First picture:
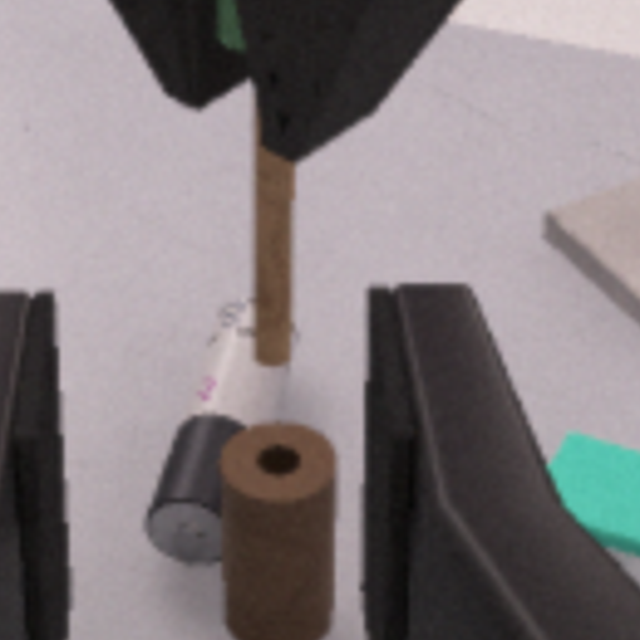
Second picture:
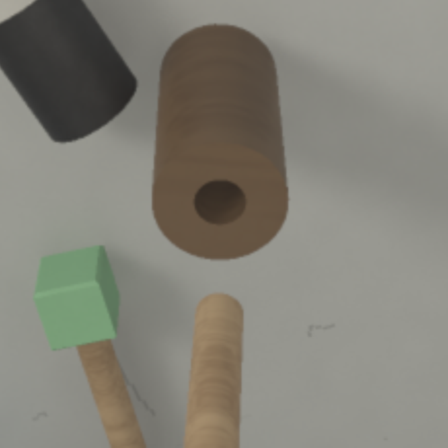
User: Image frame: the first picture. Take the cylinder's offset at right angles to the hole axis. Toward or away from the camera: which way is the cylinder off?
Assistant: Toward the camera
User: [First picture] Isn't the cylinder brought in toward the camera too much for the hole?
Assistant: Yes
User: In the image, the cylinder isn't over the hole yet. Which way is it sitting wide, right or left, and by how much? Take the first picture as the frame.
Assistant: Left, 1.0 mm
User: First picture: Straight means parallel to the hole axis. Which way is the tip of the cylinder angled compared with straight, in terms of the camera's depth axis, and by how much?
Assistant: Toward the camera, 4°
